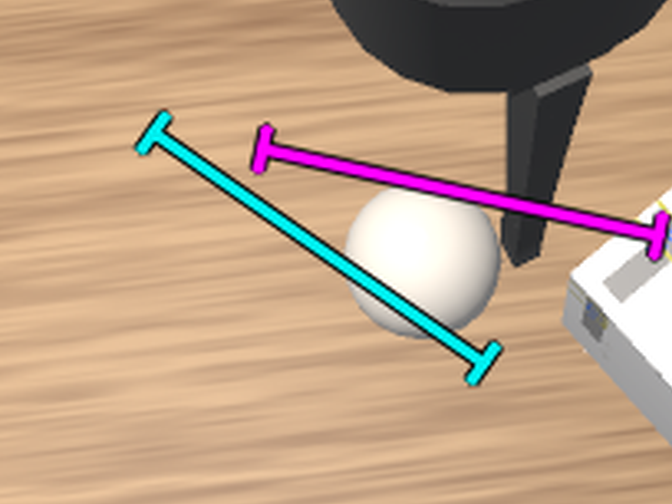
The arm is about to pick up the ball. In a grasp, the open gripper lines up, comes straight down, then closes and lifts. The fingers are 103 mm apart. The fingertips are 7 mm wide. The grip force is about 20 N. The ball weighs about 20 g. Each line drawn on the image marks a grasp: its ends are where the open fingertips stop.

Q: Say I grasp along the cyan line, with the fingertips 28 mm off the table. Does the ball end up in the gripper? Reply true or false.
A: false
